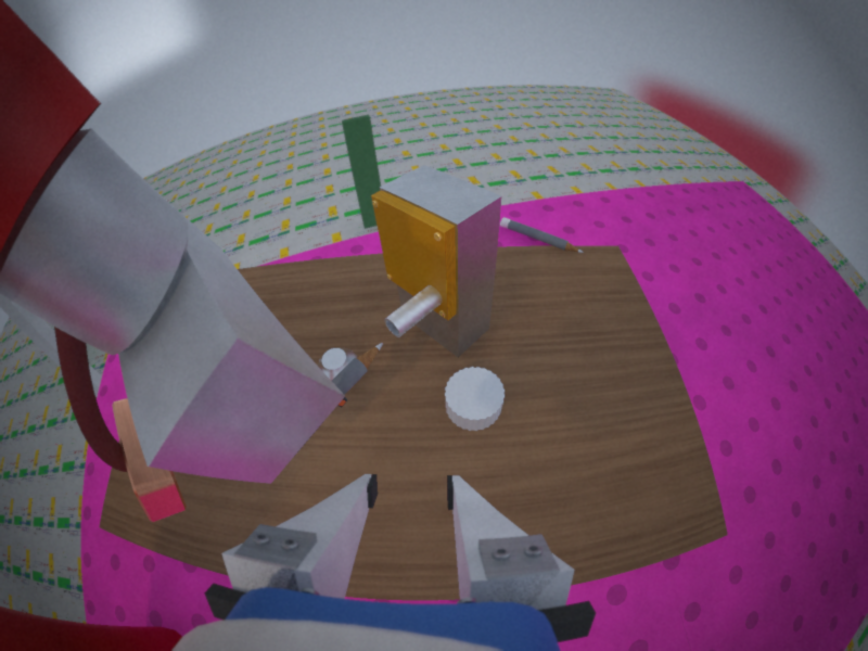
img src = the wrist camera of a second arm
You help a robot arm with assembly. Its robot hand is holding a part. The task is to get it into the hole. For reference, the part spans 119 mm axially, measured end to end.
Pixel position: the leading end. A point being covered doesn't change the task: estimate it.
(382, 343)
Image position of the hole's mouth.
(392, 328)
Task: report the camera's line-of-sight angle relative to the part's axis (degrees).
70
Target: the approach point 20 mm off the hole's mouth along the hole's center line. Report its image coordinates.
(372, 344)
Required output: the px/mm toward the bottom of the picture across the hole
1.3
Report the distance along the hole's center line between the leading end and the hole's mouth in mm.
12.7 mm
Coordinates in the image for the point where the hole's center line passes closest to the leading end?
(379, 338)
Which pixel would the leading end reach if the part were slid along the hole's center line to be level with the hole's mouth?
(394, 333)
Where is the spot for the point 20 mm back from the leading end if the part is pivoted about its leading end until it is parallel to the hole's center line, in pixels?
(361, 360)
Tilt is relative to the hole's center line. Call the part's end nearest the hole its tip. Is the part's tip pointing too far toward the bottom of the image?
No
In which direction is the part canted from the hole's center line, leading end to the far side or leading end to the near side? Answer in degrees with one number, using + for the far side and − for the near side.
4
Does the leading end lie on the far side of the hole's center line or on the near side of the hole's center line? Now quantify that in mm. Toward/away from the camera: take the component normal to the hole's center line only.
Unclear from this view: probably between 3.0 mm to the near side and 8.0 mm to the far side. A closer look or another angle would help.
